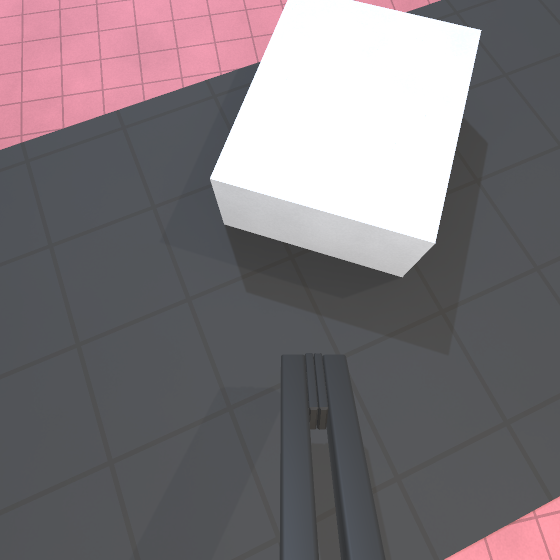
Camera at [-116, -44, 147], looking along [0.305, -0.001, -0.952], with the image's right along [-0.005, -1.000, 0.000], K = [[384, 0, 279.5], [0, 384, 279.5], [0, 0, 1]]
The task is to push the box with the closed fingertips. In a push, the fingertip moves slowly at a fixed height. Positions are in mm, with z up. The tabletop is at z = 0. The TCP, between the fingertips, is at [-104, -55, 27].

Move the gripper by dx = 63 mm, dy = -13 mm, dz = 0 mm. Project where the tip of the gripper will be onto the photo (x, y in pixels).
[343, 184]

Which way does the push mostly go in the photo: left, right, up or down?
up

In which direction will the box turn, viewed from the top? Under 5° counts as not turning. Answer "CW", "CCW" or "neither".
neither

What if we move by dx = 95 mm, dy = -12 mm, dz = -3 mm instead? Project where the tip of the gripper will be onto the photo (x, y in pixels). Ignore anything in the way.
[334, 115]

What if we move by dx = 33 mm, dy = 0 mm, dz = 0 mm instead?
[309, 262]
